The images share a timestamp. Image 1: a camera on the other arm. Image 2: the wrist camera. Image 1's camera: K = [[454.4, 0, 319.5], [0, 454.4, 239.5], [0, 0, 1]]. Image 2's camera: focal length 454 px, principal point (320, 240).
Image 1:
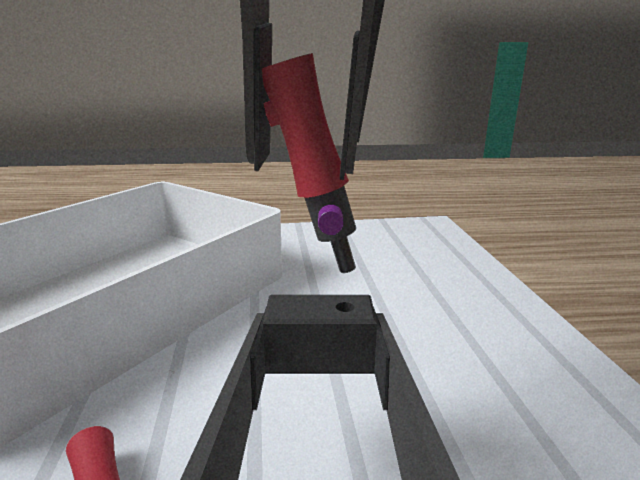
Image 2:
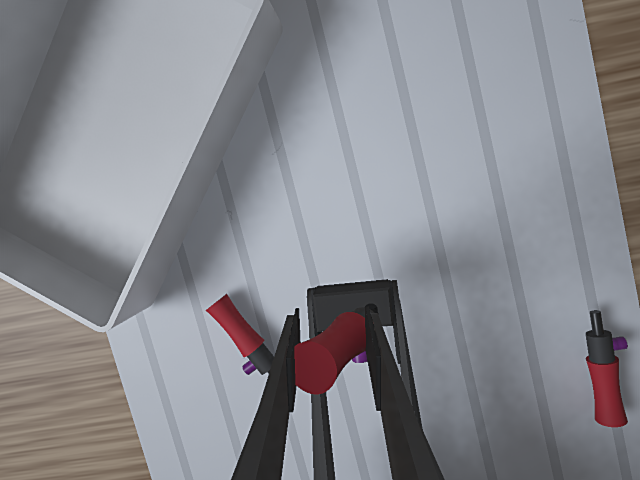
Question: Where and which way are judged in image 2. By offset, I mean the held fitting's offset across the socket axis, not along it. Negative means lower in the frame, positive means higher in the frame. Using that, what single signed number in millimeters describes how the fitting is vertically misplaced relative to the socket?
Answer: +1 mm

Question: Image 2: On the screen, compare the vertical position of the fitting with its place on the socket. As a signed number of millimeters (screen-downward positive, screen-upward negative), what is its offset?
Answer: -1 mm

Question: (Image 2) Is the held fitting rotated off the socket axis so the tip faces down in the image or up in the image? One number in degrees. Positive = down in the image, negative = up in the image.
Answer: 0.6

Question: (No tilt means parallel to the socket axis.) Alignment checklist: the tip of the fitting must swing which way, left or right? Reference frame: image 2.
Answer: left

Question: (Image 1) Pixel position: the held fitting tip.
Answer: (347, 269)

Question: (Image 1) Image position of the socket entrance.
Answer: (344, 306)

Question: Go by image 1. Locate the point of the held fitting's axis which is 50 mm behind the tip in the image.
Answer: (290, 79)

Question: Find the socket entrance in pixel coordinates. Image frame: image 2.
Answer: (371, 310)

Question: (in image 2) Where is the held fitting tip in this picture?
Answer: (372, 314)

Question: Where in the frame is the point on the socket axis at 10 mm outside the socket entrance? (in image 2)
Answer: (371, 317)

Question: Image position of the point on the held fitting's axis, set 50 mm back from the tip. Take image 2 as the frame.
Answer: (317, 362)

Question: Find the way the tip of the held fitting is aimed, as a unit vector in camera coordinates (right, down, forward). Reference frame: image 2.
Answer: [0.39, -0.09, 0.92]

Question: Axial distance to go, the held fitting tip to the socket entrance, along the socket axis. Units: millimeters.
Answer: 11 mm

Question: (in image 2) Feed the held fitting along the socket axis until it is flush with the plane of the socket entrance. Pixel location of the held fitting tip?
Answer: (372, 307)

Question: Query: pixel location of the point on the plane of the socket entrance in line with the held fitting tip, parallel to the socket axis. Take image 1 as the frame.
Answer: (346, 304)

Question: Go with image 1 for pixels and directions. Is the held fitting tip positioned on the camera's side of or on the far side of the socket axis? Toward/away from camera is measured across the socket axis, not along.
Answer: far side
